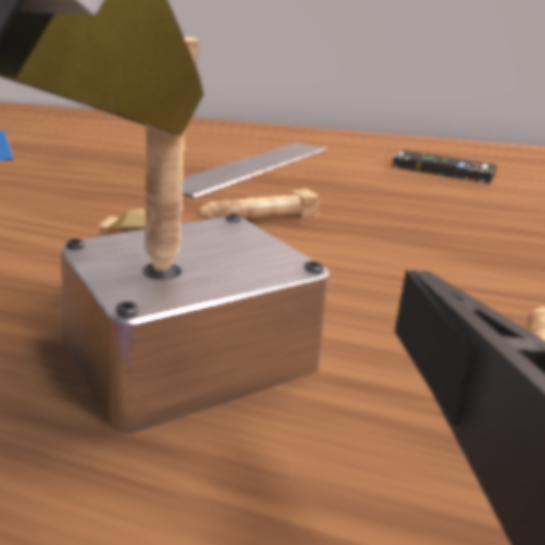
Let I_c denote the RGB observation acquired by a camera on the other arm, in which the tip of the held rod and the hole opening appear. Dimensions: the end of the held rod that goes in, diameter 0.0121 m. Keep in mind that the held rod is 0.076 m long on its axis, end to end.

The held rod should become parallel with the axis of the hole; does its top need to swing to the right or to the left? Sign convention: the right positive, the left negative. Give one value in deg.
0.0
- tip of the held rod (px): [161, 267]
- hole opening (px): [161, 270]
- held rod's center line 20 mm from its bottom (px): [163, 211]
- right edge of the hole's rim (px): [182, 271]
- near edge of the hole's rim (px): [161, 280]
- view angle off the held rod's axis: 64.1°
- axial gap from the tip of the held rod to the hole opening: 1 mm
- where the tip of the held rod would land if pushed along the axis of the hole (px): [161, 271]
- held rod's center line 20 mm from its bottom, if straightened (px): [163, 211]
